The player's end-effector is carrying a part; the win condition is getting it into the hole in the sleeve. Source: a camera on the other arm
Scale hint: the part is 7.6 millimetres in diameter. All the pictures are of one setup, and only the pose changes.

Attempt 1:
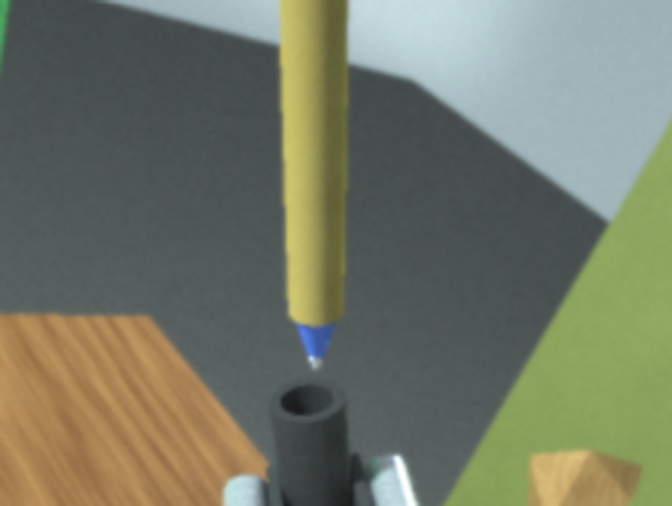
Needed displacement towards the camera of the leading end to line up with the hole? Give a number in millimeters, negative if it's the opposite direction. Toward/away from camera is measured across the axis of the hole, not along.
-1

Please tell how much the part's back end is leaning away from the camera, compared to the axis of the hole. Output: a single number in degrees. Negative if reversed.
-3

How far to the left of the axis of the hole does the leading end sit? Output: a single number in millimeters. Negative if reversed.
-2

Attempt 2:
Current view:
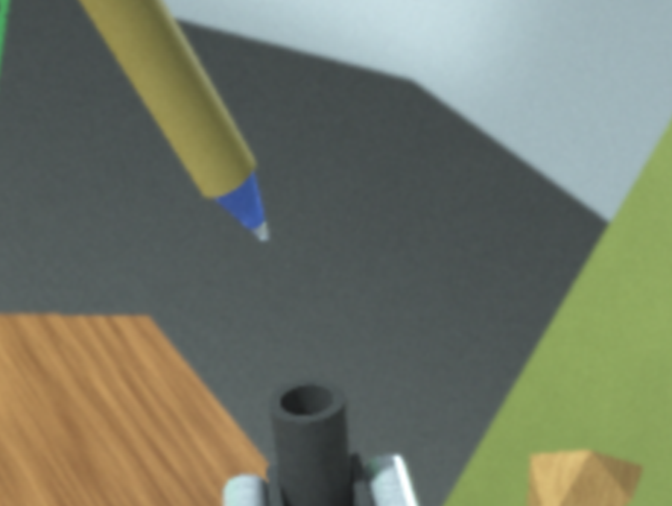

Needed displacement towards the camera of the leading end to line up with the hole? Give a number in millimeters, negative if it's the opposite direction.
-2

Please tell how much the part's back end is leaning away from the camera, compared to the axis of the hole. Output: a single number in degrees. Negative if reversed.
-6

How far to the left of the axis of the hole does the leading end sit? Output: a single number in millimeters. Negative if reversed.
3

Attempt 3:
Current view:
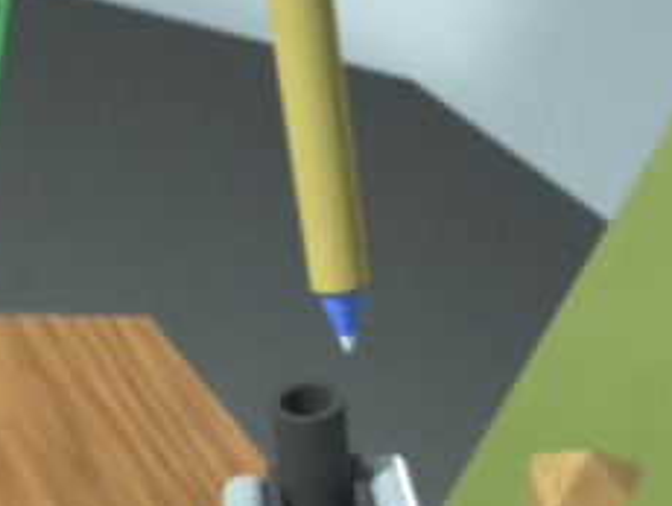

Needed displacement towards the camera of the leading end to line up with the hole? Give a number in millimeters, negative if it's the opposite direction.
-6

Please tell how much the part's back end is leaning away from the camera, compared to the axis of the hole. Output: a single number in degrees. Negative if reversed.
10

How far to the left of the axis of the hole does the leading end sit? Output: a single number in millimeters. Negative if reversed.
-7

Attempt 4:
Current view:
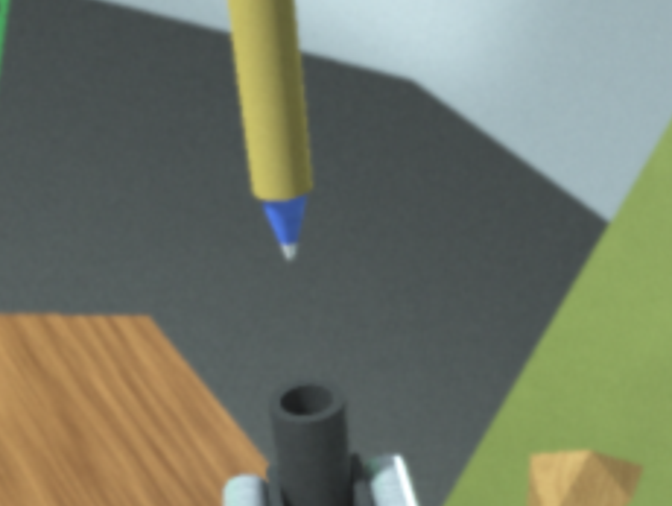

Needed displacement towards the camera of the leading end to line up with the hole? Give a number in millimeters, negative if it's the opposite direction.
0

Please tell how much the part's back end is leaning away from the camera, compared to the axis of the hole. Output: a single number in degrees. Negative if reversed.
0

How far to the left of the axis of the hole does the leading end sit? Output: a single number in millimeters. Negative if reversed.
0

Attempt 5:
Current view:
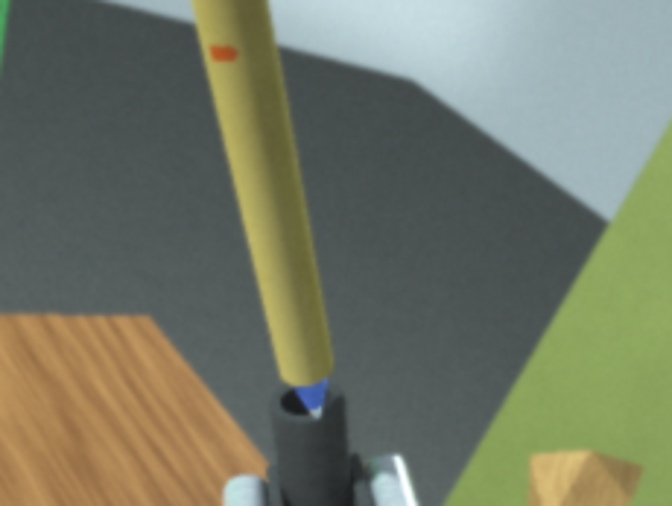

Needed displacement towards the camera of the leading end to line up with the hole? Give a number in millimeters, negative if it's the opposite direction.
-5

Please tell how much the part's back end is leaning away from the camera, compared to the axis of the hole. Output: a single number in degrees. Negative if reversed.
-9

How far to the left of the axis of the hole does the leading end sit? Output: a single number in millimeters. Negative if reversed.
-1

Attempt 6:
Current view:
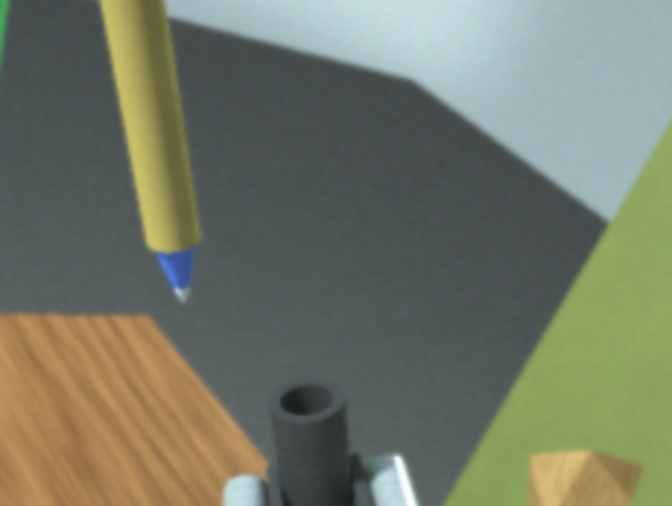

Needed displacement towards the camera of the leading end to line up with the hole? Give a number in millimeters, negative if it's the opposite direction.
11

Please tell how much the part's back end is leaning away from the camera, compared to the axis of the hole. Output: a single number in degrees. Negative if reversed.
-1

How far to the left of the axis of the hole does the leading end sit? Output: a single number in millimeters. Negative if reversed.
16
